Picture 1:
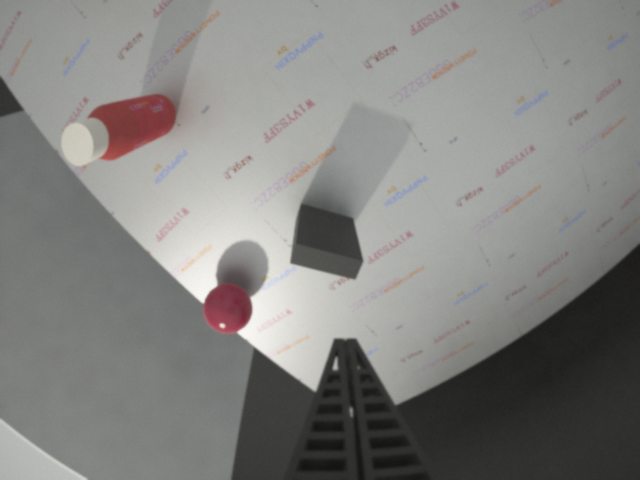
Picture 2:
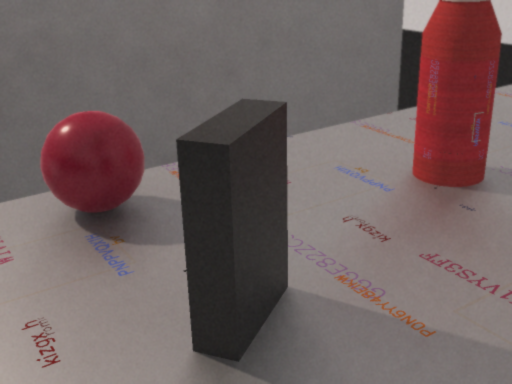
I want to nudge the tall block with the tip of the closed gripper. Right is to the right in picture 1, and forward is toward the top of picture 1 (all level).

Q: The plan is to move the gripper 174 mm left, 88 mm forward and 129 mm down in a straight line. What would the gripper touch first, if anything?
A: The bottle
